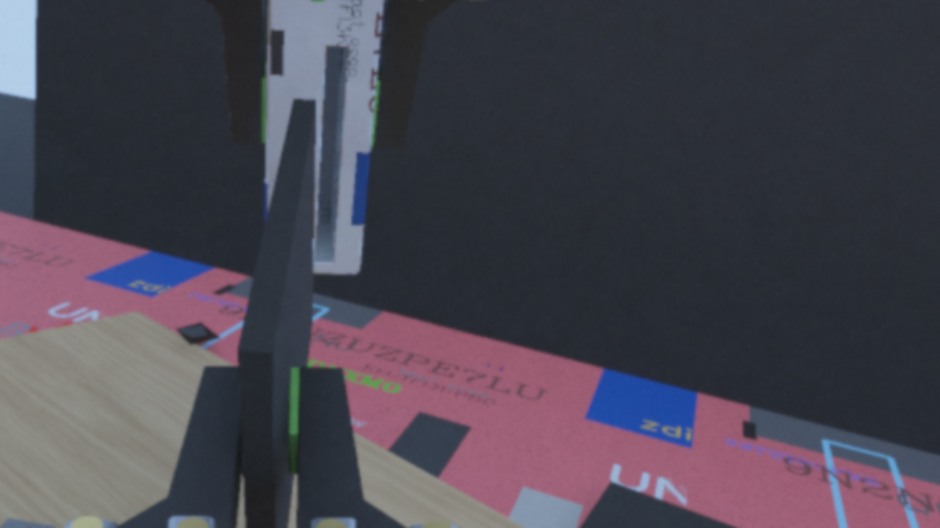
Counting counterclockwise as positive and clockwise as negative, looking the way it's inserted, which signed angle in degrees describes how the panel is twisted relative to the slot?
1.7°

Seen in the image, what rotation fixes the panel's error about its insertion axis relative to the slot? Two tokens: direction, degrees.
clockwise 1.7

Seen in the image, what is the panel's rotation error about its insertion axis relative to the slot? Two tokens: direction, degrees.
anticlockwise 1.7

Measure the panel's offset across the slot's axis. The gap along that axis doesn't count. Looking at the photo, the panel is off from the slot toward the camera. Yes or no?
No

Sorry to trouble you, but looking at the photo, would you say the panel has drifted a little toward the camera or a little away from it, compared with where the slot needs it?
away

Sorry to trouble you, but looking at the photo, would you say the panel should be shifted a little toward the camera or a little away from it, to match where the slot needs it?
toward

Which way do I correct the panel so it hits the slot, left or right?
right

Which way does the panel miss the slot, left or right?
left

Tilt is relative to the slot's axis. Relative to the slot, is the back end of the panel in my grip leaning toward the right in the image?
No
